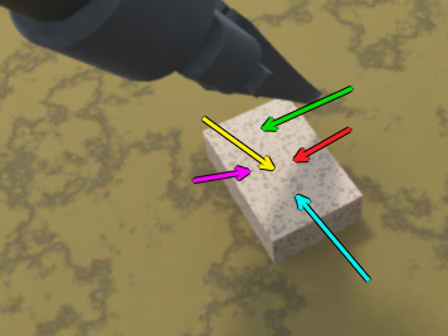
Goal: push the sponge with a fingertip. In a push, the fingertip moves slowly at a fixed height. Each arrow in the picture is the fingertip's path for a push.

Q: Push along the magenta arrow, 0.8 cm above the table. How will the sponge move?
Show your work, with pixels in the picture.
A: The push goes from (194, 180) to (247, 171).
In the picture, it goes mostly right.
The center of mass is at (280, 174). Projected to the push's height, it's at (281, 179).
The push's line passes above the center of mass.
Pushing right, above the center of mass, turns it clockwise.
Answer: It slides, and turns clockwise by about 5° (seen from above).
